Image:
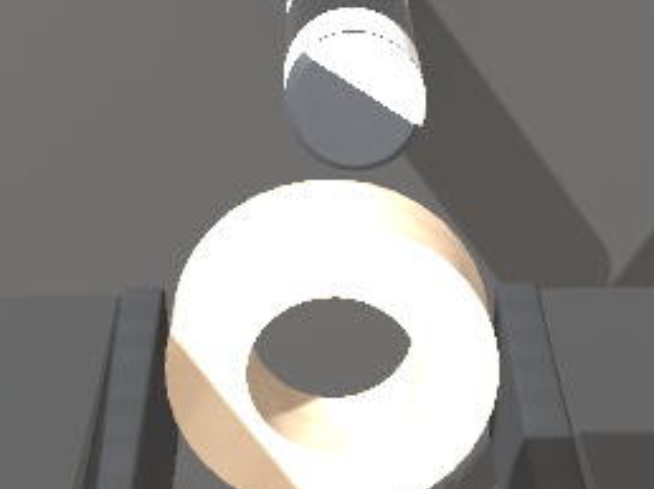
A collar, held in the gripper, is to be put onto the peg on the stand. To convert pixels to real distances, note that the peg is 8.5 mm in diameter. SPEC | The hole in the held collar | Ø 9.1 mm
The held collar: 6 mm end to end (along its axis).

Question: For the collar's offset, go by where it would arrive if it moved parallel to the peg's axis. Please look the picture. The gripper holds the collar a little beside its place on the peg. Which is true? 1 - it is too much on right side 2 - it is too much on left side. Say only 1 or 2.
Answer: 2

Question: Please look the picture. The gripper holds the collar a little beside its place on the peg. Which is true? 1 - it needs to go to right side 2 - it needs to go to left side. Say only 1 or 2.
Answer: 1

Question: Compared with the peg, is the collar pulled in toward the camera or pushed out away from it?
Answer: Pushed out

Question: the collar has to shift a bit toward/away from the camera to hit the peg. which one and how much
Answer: toward, 8.5 mm

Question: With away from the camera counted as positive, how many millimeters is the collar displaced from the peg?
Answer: 8.5 mm
